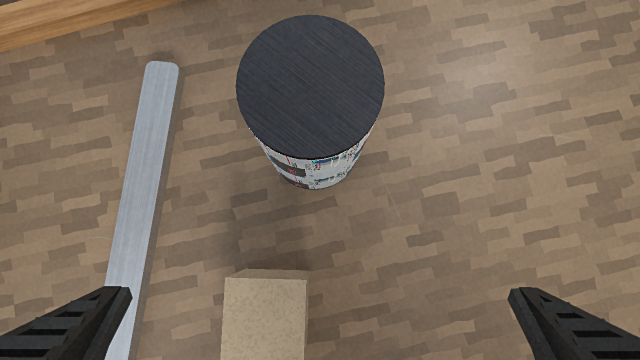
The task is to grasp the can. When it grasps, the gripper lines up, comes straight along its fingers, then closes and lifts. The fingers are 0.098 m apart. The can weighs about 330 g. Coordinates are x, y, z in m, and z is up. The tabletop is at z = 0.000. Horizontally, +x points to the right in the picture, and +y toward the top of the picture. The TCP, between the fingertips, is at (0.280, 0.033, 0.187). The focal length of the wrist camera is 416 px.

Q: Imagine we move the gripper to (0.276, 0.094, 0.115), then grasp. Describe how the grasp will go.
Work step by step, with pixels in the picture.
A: Open fingertips: (202, 131) and (418, 132)
Their height above the table: 0.115 m
Way in: clear.
The fingers overlap it by 0.011 m from their tips.
They meet a corner or a slope.
That's too steep for friction to hold.
Answer: It slips out of the fingers as they lift.
